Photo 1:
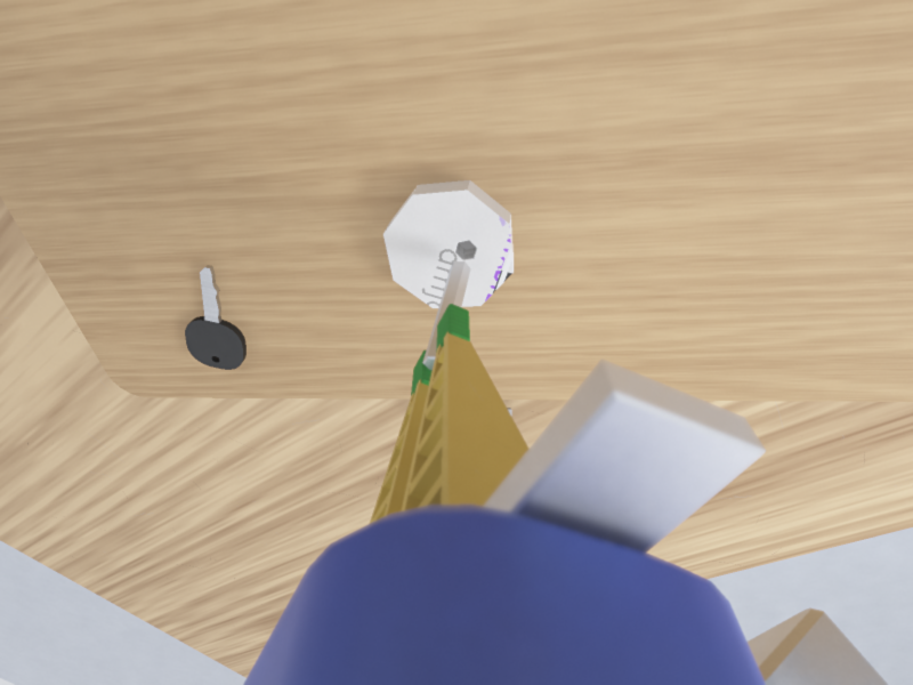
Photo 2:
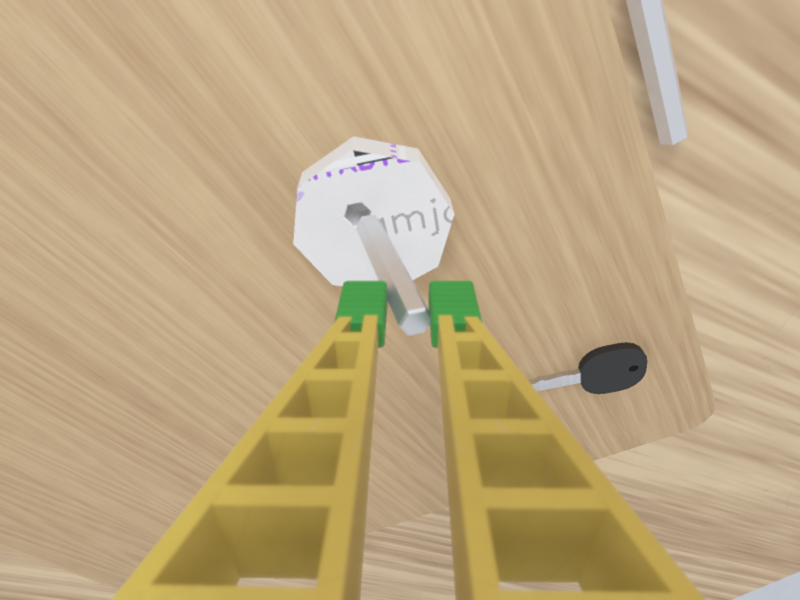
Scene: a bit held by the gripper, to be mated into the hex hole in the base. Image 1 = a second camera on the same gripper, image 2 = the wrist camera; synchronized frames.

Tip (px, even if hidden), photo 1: (460, 267)
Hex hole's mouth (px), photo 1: (465, 250)
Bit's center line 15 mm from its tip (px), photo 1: (453, 296)
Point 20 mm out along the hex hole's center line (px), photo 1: (460, 276)
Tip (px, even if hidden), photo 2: (368, 225)
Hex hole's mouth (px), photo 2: (357, 214)
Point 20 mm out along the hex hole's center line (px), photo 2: (354, 251)
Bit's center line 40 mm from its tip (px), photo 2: (409, 307)
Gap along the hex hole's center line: 7 mm
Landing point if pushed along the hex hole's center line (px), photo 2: (369, 213)
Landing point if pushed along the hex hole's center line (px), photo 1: (462, 258)
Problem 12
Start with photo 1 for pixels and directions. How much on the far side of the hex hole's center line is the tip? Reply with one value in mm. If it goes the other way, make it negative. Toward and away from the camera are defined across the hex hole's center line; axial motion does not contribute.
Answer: 3
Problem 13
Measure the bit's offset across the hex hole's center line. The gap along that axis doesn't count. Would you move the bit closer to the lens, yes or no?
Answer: Yes
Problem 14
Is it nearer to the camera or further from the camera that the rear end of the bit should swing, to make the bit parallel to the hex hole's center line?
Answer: Nearer
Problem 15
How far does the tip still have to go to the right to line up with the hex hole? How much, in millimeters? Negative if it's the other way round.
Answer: 0
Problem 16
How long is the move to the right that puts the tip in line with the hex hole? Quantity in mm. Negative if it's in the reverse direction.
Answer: 0
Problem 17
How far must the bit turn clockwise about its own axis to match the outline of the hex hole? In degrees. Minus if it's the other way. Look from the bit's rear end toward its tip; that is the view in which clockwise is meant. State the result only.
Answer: -11
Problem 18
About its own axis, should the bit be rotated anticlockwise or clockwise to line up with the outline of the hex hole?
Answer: Anticlockwise
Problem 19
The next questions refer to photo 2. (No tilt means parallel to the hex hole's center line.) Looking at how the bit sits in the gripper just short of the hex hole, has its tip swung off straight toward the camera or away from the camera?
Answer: Its tip has swung 4° away from the camera.
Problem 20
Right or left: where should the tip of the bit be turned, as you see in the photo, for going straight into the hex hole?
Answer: right
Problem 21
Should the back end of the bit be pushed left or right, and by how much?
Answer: Left, 14°
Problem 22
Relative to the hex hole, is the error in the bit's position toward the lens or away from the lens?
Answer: Toward the lens
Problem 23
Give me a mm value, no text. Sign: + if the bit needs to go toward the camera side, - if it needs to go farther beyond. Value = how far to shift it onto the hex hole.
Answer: -1
